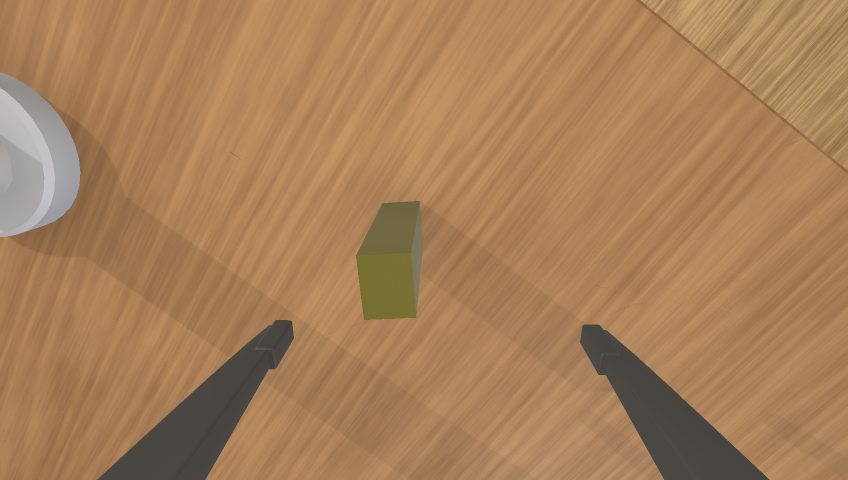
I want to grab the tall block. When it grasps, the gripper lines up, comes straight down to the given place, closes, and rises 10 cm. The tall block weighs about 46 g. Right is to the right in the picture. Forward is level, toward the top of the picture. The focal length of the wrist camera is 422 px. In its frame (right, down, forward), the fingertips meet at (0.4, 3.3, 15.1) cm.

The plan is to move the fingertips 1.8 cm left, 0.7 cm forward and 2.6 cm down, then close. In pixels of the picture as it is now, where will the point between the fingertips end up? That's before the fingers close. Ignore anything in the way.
(391, 283)

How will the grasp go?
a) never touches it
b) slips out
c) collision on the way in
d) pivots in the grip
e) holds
e
